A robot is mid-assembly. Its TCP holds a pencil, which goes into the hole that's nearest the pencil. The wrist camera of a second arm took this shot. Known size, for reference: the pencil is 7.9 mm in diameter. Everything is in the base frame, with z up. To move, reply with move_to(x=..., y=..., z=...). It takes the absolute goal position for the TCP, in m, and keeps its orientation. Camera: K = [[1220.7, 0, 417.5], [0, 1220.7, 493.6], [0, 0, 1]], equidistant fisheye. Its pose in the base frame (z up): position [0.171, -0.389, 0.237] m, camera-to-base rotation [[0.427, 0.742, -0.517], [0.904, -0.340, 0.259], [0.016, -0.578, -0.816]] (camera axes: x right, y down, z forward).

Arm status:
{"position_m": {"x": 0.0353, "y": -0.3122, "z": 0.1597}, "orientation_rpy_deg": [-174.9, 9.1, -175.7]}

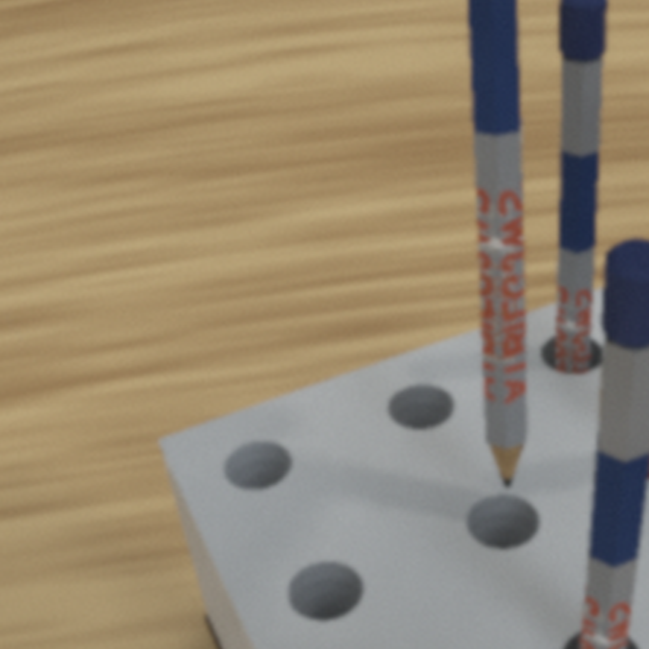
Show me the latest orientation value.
[-174.9, 9.1, -175.7]
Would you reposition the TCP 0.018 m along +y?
move_to(x=0.0353, y=-0.2942, z=0.1597)
